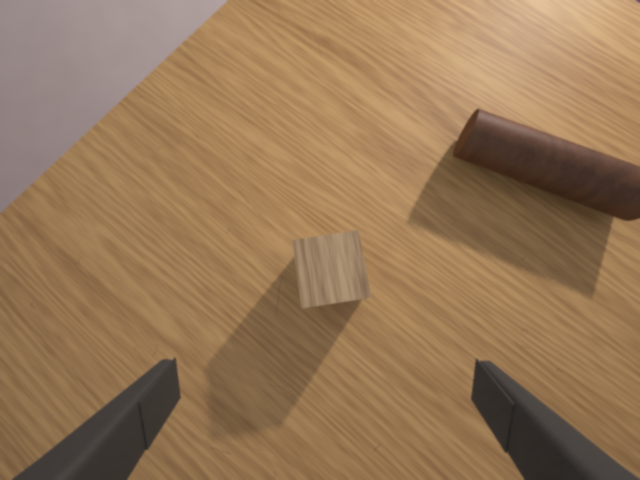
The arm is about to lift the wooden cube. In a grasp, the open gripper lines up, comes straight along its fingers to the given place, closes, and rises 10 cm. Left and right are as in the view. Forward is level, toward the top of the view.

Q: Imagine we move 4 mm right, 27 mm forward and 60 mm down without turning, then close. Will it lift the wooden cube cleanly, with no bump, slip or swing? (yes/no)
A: no
